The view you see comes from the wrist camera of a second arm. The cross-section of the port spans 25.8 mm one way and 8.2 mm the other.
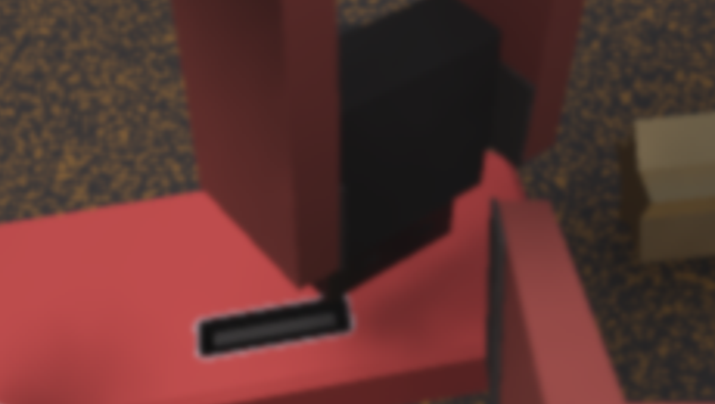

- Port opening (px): (274, 326)
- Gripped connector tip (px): (378, 253)
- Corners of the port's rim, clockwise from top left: (196, 320), (346, 294), (353, 331), (198, 359)
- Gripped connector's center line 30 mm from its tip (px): (384, 106)
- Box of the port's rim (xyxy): [196, 294, 353, 359]
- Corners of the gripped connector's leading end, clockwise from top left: (298, 274), (423, 204), (454, 232), (329, 306)
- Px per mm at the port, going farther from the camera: 4.7
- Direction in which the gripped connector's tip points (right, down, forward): [-0.05, 0.64, 0.77]
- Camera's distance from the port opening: 17.1 cm
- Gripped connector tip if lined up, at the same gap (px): (260, 274)
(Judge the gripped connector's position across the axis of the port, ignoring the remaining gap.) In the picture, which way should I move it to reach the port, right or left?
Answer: left
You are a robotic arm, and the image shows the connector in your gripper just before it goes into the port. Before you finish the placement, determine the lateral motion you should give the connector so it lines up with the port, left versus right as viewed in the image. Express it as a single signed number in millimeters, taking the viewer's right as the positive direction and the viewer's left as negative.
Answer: -18.9 mm
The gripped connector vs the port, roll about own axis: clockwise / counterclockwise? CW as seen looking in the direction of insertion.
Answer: Counterclockwise
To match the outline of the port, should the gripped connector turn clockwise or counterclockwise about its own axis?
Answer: Clockwise
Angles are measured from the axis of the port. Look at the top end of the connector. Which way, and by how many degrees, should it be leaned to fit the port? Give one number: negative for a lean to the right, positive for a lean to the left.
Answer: +5.8°
